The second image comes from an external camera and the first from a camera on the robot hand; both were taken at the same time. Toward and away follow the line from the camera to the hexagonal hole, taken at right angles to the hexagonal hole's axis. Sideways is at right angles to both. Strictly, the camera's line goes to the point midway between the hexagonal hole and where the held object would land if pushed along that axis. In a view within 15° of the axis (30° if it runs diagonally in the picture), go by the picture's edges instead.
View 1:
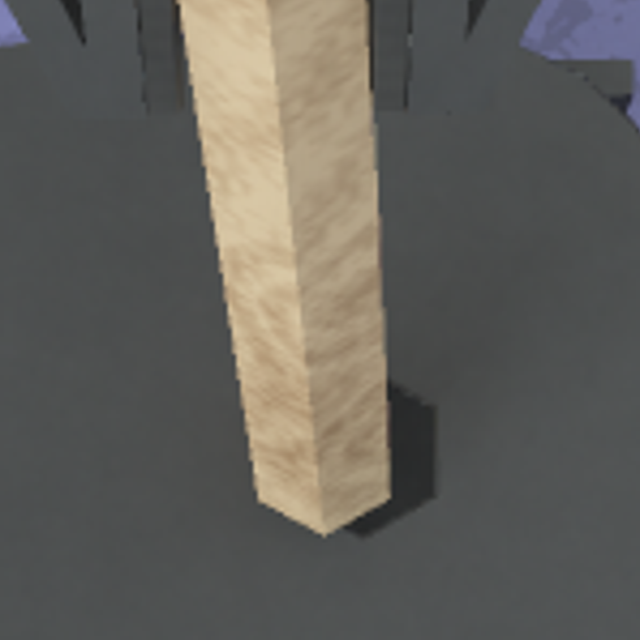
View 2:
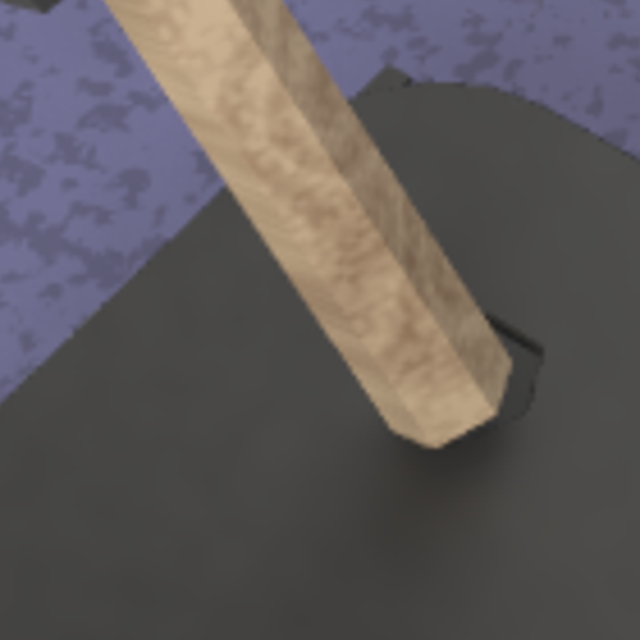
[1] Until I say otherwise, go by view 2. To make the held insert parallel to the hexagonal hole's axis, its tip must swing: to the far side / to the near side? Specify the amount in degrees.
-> far side, 14°

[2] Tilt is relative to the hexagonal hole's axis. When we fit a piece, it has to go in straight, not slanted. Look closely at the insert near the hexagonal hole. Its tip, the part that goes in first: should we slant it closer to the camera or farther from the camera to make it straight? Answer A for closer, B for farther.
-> B

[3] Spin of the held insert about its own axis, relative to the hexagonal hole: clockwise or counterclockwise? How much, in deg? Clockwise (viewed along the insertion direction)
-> 0°

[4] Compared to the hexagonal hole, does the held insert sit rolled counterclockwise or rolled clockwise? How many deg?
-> 0°

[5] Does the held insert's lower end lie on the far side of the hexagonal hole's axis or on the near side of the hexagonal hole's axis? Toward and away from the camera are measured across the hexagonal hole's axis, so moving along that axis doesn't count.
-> near side

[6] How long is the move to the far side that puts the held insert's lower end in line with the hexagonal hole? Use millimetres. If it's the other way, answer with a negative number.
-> +2.6
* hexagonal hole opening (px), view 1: (362, 450)
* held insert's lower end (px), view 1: (324, 463)
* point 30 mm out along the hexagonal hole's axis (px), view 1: (366, 403)
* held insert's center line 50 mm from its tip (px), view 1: (290, 133)
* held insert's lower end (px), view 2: (452, 396)
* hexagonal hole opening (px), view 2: (469, 377)
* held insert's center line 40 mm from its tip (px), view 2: (239, 70)
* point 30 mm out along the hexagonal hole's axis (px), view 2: (399, 167)
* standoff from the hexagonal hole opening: 1.8 mm
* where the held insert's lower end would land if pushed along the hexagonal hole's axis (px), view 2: (456, 408)
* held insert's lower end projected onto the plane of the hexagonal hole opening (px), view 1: (324, 466)

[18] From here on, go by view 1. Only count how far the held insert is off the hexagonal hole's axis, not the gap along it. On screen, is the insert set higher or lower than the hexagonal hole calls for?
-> lower

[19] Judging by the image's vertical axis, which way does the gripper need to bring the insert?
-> Up
